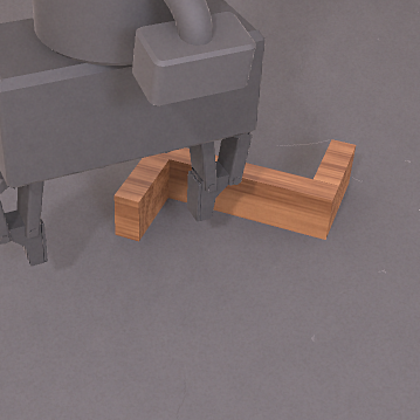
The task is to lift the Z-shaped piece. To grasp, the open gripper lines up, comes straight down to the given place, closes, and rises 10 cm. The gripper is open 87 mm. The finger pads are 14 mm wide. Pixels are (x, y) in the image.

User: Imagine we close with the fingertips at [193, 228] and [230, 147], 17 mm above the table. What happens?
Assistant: It's held firmly, and lifts cleanly.
